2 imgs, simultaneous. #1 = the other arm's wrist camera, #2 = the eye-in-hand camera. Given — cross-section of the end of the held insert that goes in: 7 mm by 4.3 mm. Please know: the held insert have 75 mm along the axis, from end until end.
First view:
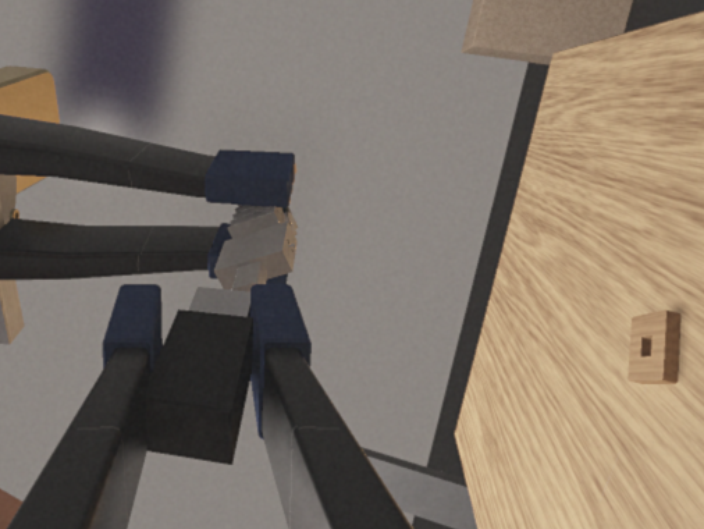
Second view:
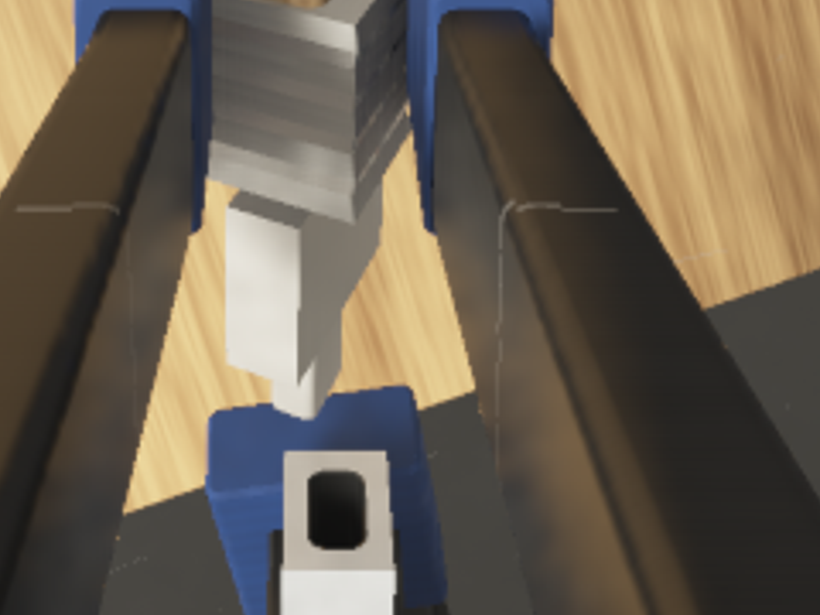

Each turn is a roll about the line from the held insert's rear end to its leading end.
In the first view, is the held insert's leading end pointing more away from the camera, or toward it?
toward
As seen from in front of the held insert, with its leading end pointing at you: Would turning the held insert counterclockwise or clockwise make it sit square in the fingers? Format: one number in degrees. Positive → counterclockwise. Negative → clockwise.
-24
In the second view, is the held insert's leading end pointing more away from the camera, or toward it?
away
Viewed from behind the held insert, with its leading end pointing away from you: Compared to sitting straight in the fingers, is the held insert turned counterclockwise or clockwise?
clockwise
